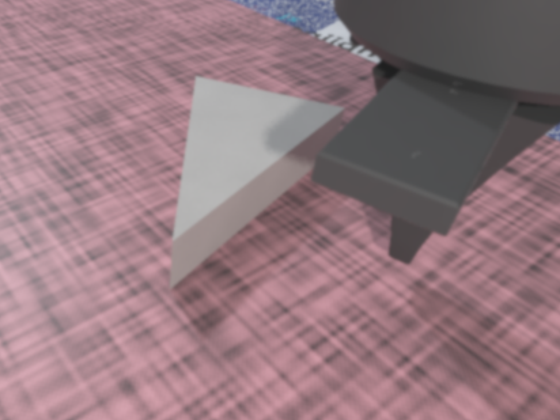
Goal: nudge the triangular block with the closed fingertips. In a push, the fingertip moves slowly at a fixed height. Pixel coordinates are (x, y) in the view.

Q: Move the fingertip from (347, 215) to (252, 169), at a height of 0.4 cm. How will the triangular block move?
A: It slides along with almost no turn.
